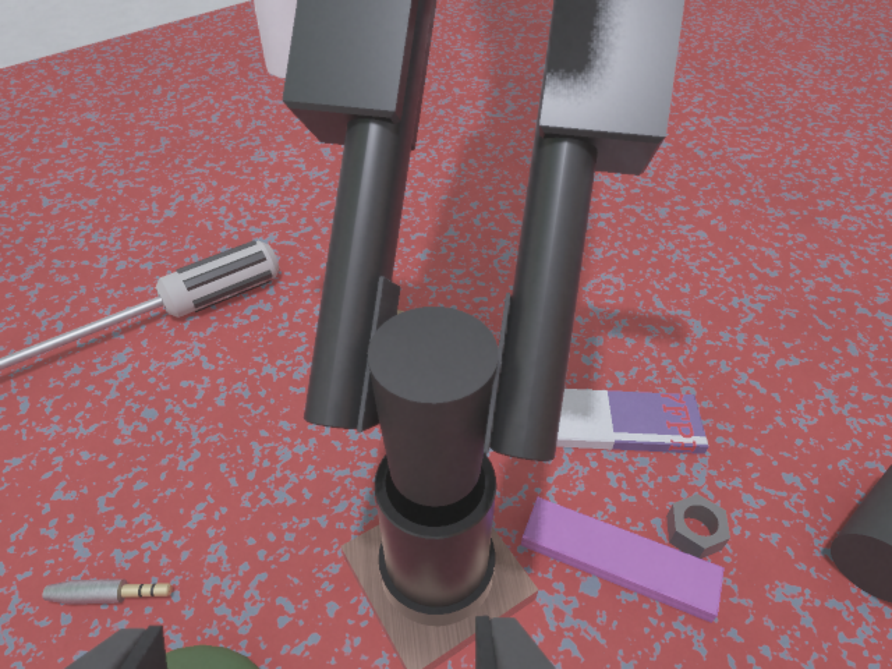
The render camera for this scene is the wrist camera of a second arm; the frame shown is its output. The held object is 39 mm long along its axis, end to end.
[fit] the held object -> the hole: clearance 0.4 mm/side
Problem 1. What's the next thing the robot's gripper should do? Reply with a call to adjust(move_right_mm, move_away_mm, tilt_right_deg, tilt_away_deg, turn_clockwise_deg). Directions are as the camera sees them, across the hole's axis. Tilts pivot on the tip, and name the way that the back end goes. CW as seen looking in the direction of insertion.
adjust(0.0, -0.2, 0, 0, 0)
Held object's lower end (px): (435, 465)
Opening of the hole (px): (435, 480)
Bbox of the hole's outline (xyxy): [385, 439, 485, 526]
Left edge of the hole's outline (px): (385, 481)
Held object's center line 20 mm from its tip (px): (434, 413)
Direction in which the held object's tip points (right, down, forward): [0.00, 0.69, 0.72]
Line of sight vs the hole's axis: 31 degrees
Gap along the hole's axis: 6 mm
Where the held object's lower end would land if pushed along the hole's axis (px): (435, 479)
